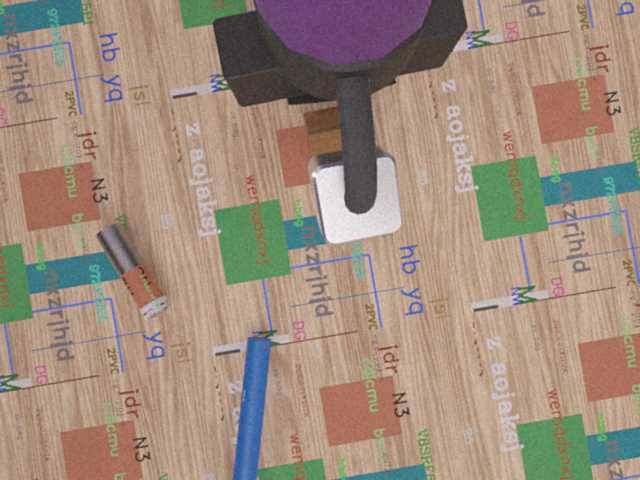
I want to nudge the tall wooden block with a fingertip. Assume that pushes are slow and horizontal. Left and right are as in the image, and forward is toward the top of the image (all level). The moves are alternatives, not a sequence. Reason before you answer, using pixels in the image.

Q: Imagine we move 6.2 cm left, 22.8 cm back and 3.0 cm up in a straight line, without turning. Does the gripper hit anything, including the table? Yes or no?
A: Path of the gripper's tip: (334, 91) to (233, 452)
Height above the table: 1.1 cm to 4.0 cm
After 1.2 cm, a finger hits the tall wooden block at (304, 120).
Answer: Yes

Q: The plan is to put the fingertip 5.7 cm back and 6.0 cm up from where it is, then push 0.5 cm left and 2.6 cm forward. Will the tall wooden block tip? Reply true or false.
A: Center of mass: (328, 135)
Path: (337, 163) to (327, 116)
The push is 7.0 cm up, and the edge of the base is 0.6 cm past the center of mass.
Tipping takes table friction over about 0.1, and most tables have more.
Answer: true

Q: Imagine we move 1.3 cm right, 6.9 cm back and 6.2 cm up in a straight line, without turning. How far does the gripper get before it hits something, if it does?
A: Path of the gripper's tip: (334, 91) to (359, 183)
Height above the table: 1.1 cm to 7.3 cm
After 1.5 cm, a finger hits the tall wooden block at (304, 117).
Answer: About 1.5 cm
